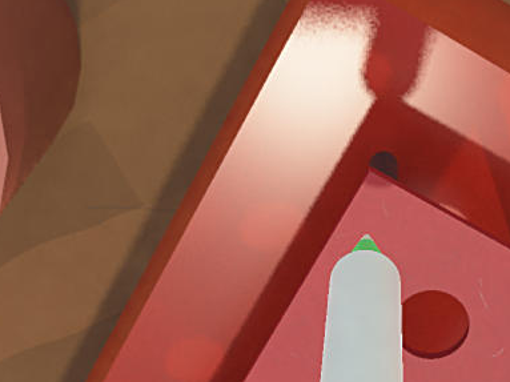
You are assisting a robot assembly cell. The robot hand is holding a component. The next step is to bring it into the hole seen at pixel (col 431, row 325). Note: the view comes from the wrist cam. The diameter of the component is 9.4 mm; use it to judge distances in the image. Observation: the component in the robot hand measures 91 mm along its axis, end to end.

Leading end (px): (366, 237)
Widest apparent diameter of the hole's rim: 76 px
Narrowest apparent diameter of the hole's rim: 69 px
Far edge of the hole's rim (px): (431, 359)
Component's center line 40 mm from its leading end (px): (362, 360)
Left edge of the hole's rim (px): (393, 326)
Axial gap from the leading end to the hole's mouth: 14.6 mm
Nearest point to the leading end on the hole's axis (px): (434, 365)
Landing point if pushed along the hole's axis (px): (368, 202)

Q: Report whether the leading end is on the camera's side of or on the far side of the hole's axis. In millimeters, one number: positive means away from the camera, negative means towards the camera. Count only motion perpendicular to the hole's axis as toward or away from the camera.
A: -20.9

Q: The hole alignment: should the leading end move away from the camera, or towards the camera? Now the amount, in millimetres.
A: Away, 20.9 mm
